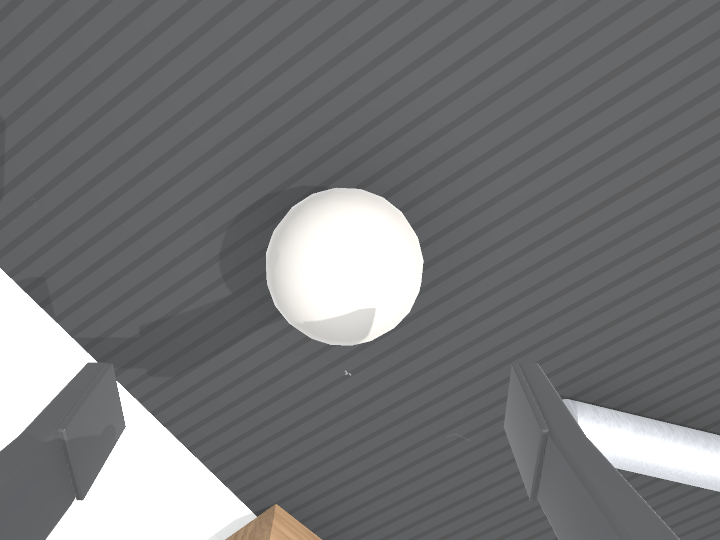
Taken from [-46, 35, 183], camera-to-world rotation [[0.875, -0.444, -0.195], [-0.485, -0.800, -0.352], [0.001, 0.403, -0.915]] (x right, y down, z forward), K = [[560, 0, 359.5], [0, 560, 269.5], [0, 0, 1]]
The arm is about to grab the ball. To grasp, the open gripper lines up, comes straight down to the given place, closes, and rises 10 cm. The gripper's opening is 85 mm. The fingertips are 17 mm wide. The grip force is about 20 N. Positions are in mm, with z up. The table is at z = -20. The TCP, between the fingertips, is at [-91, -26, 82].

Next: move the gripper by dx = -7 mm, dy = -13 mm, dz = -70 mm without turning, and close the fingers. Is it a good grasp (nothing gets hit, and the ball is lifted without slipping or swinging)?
Yes
